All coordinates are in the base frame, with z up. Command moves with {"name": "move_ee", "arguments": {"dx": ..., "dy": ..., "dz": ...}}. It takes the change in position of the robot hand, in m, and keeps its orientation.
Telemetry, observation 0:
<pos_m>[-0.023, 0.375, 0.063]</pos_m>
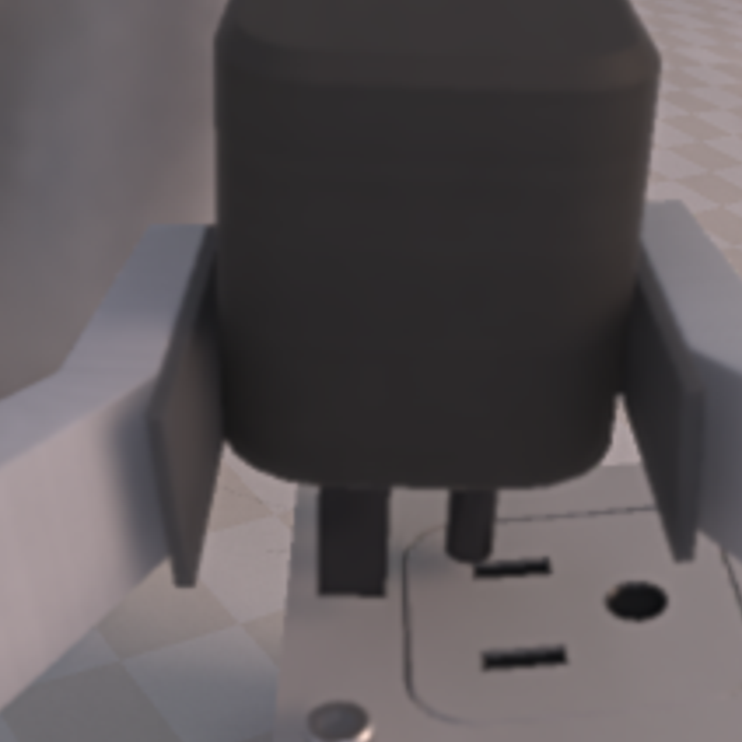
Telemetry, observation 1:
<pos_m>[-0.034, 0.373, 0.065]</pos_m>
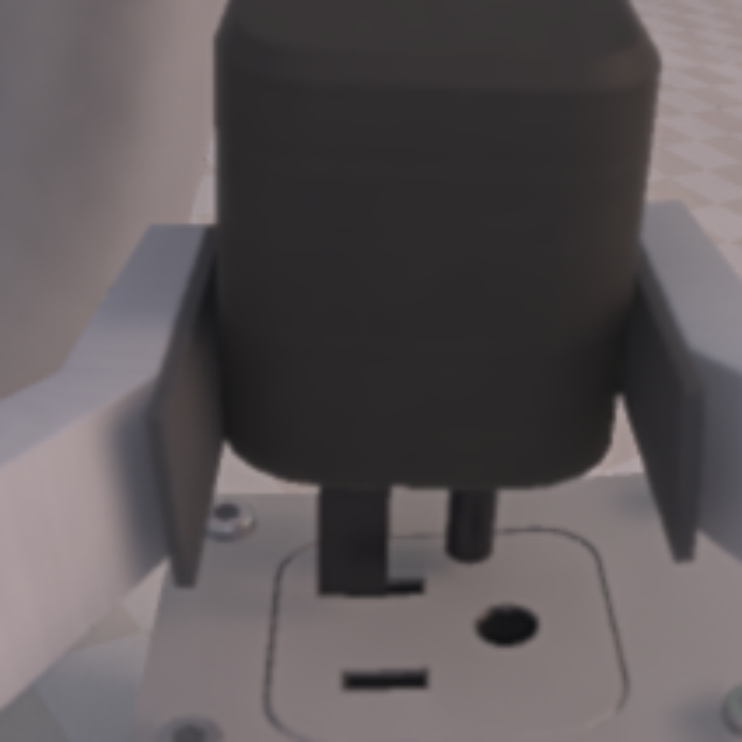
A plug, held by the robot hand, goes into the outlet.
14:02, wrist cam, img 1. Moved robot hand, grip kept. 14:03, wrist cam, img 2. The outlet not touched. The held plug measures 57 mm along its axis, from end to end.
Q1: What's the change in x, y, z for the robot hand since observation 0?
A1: [-0.011, -0.002, 0.002]

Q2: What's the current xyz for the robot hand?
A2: [-0.034, 0.373, 0.065]
